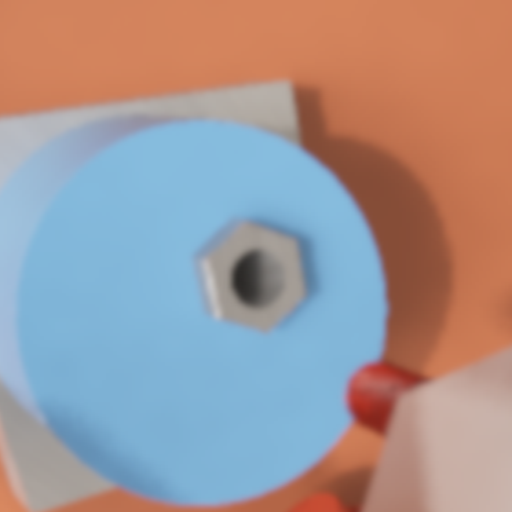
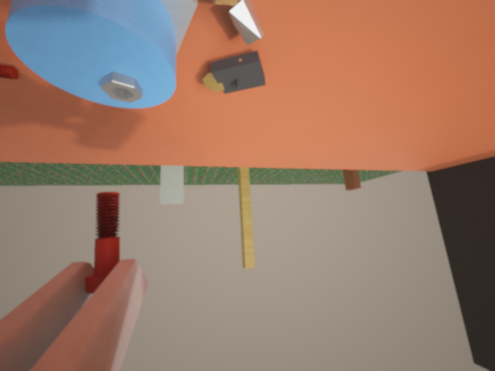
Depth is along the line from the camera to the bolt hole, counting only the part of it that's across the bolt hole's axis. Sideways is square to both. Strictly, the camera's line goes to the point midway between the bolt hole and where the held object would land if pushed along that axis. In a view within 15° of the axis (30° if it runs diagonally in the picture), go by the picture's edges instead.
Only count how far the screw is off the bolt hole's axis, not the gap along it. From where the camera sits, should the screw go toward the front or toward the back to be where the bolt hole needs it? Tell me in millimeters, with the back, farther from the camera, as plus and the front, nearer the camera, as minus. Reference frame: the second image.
+11 mm
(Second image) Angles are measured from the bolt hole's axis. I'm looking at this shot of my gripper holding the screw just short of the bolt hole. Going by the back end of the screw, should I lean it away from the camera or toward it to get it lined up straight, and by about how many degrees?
Away from the camera, 2.6°
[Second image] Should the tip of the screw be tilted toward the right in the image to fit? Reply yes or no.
yes
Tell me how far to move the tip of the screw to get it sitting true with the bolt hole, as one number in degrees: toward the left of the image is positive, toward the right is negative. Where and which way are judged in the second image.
-3.1°
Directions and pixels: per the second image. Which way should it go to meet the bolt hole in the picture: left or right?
Right
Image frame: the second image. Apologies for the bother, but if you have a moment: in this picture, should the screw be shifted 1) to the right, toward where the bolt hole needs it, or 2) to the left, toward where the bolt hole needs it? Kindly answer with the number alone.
1
